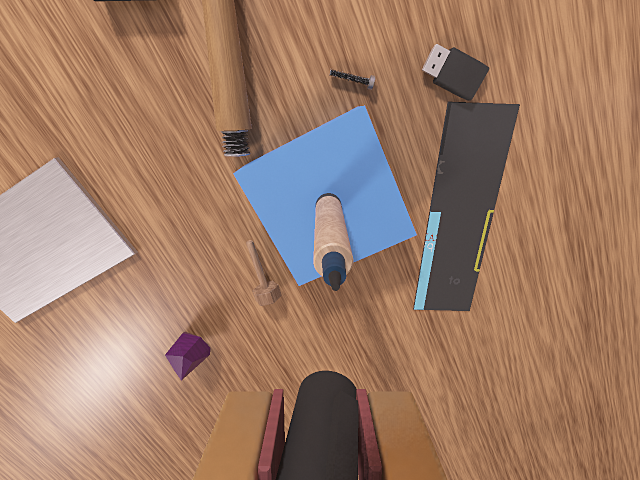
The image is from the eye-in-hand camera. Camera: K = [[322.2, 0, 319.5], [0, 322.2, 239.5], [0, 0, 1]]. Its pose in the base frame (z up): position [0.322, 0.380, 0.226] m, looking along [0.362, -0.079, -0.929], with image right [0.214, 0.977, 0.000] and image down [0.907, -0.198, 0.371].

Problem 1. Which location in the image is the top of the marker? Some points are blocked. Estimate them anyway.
(335, 287)
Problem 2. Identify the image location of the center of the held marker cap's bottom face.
(328, 395)
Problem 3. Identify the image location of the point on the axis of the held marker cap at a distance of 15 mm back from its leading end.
(320, 457)
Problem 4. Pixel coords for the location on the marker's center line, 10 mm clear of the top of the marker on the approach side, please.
(337, 306)
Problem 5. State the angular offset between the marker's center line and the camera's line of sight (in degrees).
30 degrees
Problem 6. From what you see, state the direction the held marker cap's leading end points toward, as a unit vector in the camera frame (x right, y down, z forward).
[0.12, -0.28, 0.95]
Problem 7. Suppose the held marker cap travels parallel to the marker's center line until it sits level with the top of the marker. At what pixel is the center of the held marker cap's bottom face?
(326, 314)
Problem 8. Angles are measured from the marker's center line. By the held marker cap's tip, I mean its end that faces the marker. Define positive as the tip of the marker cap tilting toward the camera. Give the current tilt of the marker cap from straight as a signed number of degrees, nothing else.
-6
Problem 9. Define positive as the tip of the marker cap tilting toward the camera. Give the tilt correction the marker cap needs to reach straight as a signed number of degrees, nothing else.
6
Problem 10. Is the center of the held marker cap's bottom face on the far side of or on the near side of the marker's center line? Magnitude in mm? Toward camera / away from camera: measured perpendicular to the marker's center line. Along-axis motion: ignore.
Far side, 9.5 mm
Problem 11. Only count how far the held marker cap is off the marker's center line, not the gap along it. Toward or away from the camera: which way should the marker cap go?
Toward the camera
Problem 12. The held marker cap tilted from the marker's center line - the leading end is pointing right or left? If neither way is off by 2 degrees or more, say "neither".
Right
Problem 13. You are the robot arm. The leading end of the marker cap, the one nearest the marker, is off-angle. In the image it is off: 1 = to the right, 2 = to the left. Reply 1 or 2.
1
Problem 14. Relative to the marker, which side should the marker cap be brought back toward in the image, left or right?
Right
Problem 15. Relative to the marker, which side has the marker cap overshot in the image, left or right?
Left
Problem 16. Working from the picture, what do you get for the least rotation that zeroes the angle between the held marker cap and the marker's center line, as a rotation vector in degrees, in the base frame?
[-6, 7, 0]
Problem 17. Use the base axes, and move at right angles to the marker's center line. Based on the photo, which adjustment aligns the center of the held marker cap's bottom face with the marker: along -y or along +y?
+y
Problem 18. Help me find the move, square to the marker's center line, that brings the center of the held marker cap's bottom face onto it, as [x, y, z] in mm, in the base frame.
[-8.8, 4.8, 0.0]
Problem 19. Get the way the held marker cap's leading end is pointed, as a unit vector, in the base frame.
[0.12, 0.10, -0.99]
